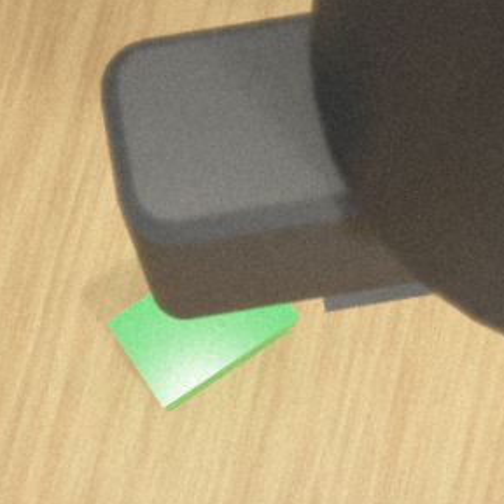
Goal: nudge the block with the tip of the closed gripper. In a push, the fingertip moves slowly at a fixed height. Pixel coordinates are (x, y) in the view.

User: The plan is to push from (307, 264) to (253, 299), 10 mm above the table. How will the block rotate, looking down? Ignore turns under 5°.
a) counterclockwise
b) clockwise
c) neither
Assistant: c
